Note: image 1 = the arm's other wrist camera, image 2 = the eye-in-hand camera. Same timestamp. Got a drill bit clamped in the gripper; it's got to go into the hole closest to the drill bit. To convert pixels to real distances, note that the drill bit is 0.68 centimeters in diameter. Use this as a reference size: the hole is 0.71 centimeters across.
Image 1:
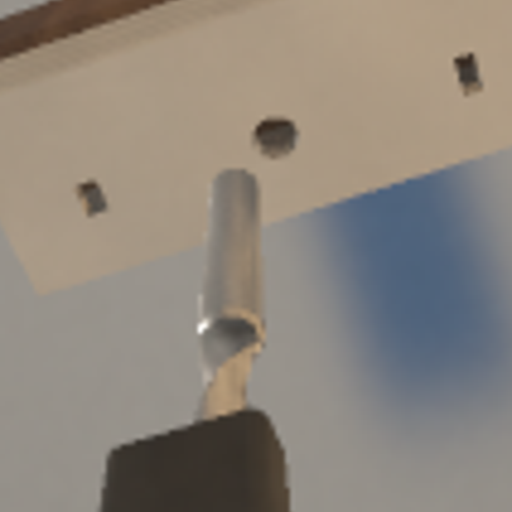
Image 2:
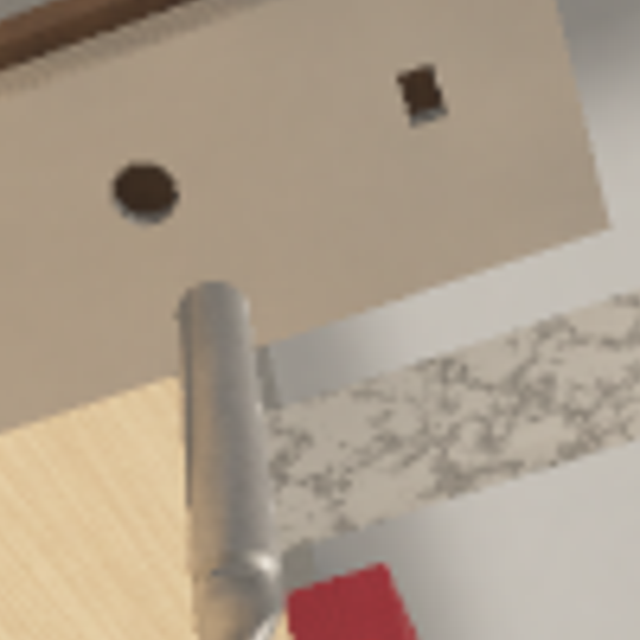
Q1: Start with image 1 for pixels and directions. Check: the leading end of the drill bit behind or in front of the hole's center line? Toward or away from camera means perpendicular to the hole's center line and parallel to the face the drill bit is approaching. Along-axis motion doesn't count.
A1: In front
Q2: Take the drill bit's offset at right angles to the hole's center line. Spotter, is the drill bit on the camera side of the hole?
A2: Yes
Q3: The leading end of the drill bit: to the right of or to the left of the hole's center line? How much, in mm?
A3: 6.7 mm left
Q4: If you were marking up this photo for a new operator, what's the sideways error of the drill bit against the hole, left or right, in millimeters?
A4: Left, 6.7 mm
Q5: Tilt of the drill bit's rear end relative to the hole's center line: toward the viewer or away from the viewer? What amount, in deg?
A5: 6.8 degrees toward
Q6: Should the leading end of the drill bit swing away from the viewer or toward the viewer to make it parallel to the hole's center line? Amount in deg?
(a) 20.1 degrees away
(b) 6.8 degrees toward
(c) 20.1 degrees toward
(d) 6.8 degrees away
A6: b
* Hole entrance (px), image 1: (275, 138)
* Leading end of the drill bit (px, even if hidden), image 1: (234, 189)
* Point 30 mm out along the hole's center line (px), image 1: (290, 240)
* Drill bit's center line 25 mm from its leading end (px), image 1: (233, 273)
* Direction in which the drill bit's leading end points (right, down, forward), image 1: [0.00, -0.35, 0.94]
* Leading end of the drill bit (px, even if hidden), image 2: (213, 309)
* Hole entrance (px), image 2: (144, 194)
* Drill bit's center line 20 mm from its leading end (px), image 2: (223, 432)
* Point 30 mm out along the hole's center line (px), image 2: (133, 313)
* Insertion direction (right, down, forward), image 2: [-0.05, -0.51, 0.86]
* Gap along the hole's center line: 22.0 mm
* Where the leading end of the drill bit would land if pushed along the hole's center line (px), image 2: (211, 223)
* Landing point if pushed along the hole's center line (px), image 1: (230, 118)
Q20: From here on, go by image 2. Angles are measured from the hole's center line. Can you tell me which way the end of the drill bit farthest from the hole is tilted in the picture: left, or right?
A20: Right
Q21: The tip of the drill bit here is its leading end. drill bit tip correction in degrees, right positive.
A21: 2.4
